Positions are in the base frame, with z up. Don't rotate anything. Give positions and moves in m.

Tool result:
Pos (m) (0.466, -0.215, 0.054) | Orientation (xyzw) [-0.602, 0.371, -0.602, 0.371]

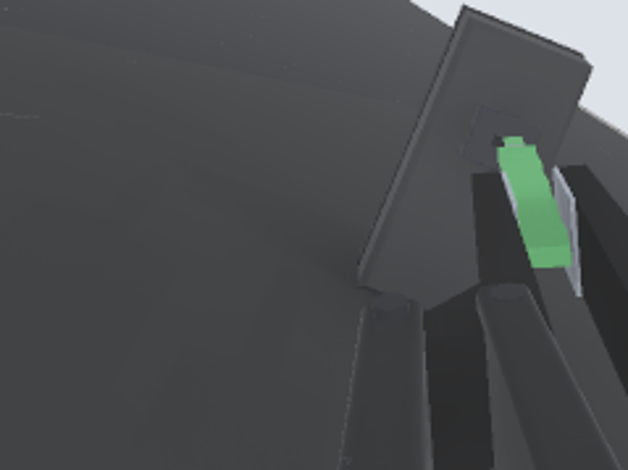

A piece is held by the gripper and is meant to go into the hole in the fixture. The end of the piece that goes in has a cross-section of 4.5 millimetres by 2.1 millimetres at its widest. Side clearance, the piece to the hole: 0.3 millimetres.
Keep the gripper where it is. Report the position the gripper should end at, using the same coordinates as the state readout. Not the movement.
(0.466, -0.215, 0.054)
